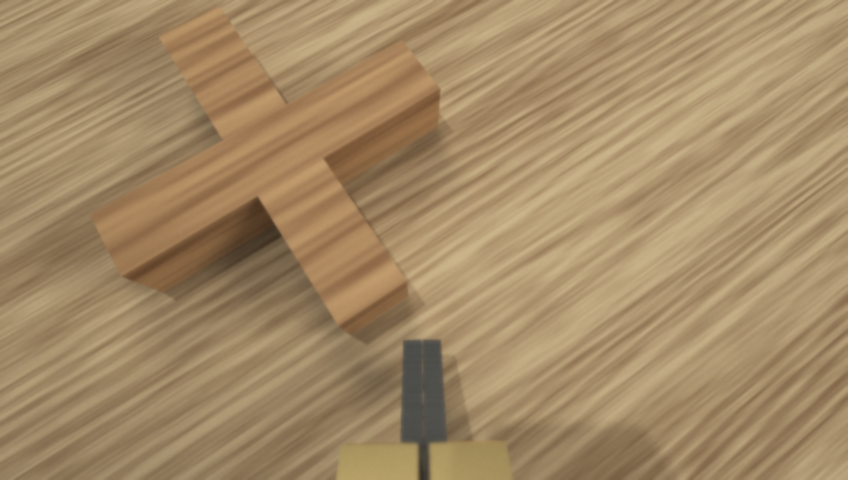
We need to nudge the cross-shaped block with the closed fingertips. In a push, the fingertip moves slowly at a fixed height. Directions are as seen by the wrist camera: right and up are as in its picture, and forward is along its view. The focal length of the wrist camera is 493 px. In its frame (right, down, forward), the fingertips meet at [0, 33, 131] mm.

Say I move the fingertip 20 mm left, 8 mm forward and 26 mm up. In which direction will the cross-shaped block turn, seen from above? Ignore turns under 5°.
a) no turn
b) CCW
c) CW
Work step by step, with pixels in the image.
The push goes from [422, 364] to [352, 264].
In the image, it goes mostly up.
The center of mass is at [282, 165].
The push's line passes through the center of mass.
Pushing up, through the center of mass, slides it with almost no turn.
Answer: a

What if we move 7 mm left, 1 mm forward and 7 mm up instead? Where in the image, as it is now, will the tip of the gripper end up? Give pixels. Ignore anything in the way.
[395, 338]

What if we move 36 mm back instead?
[421, 411]

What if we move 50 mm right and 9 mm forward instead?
[598, 356]
